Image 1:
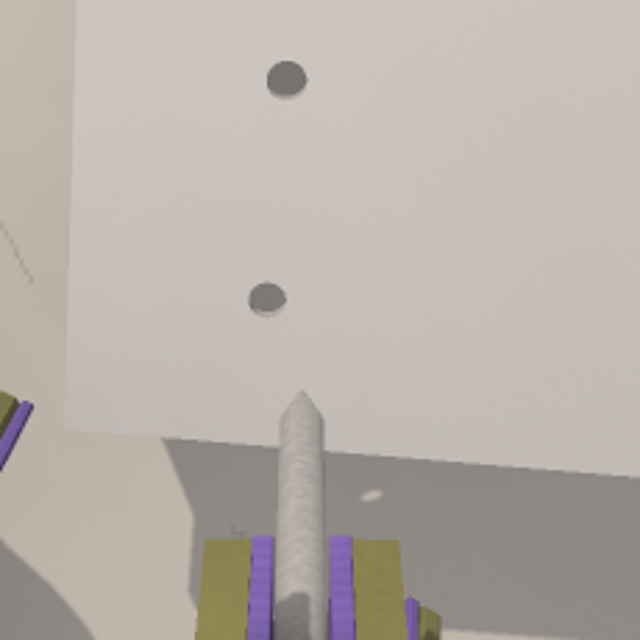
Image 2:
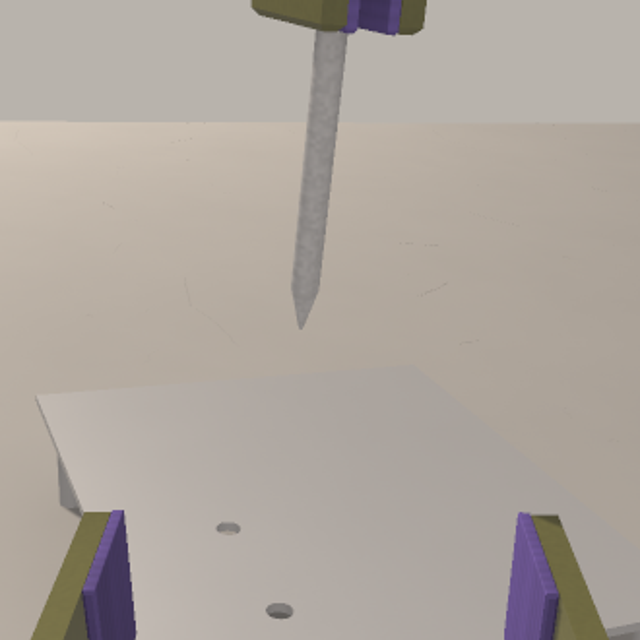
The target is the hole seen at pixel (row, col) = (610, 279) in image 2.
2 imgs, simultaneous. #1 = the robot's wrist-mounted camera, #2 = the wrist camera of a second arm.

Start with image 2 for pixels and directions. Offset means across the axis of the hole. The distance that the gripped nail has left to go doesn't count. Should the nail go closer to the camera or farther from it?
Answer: Closer
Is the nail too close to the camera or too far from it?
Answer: Too far
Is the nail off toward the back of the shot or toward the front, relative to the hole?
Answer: Toward the back
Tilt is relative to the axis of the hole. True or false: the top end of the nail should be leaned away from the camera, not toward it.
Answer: True
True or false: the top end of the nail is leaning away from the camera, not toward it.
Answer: False
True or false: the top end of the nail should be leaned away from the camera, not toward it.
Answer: True
